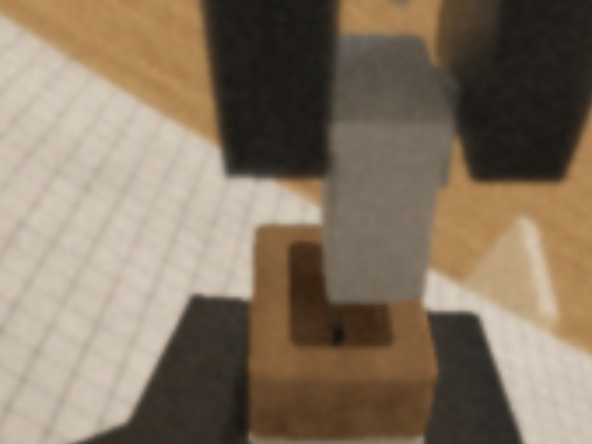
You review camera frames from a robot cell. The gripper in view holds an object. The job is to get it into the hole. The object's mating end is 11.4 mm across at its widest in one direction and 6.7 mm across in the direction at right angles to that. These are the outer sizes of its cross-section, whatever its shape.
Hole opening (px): x=338, y=292
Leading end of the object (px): x=369, y=253
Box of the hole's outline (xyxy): [287, 241, 395, 348]
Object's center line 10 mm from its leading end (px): x=378, y=133
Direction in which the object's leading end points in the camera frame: [-0.04, 0.91, 0.41]
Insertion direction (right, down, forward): [-0.07, 0.90, 0.43]
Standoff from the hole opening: 3.9 mm
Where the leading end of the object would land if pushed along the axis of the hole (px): x=365, y=293
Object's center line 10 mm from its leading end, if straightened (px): x=381, y=135
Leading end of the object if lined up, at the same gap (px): x=341, y=252
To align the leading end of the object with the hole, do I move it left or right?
Left
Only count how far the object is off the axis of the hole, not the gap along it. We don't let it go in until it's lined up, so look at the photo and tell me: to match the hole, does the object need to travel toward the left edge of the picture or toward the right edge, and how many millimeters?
Toward the left edge, 2.0 mm
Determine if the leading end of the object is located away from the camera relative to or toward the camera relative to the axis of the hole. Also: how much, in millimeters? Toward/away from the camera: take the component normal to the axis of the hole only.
Away, 0.2 mm
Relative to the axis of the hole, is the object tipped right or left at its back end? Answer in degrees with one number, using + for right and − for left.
-1
